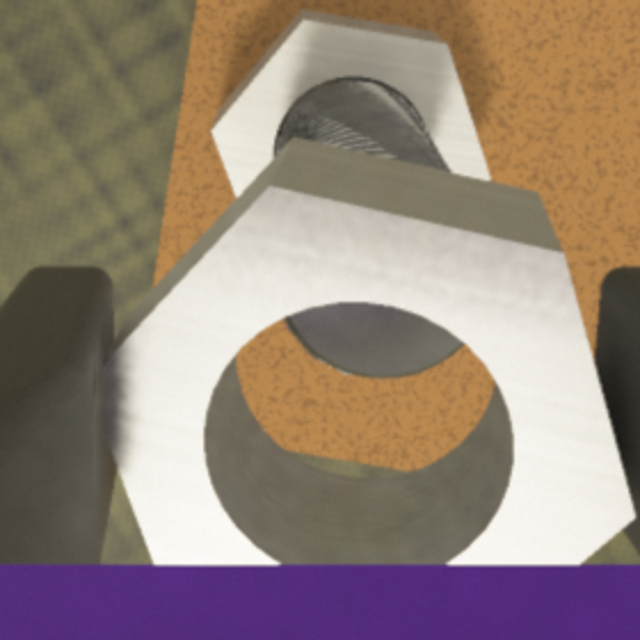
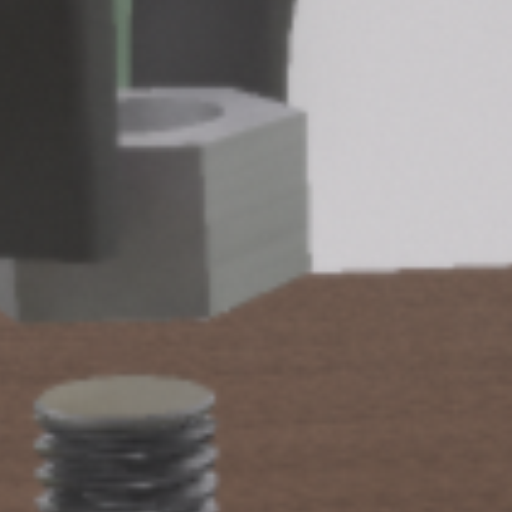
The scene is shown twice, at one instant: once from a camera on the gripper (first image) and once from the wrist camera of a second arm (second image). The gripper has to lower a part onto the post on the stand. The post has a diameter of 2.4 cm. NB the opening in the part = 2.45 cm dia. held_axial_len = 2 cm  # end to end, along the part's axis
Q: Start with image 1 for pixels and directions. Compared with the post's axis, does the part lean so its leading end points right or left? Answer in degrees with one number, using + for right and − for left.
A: +5.5
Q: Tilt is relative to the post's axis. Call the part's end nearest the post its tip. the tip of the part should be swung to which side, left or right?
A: left
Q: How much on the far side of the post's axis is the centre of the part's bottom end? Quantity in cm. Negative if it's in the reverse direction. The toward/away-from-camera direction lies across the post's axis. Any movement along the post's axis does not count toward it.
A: +0.23
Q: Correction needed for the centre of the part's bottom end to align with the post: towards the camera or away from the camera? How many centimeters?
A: Towards, 0.23 cm
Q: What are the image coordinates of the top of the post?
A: [385, 278]
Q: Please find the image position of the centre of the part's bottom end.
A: [364, 359]
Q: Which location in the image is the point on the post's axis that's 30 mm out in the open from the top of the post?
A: [414, 381]
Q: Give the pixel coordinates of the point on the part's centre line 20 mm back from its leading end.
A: [356, 447]
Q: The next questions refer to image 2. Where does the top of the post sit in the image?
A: [124, 395]
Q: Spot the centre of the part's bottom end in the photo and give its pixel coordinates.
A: [133, 277]
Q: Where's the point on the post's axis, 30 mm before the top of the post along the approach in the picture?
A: [118, 163]
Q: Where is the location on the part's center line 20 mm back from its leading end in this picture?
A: [123, 119]
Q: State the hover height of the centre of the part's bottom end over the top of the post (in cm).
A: 1.62 cm
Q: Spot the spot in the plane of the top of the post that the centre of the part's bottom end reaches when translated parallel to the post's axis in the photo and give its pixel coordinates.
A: [136, 403]
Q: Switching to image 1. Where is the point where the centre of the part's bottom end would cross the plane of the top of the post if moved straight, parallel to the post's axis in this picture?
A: [355, 307]
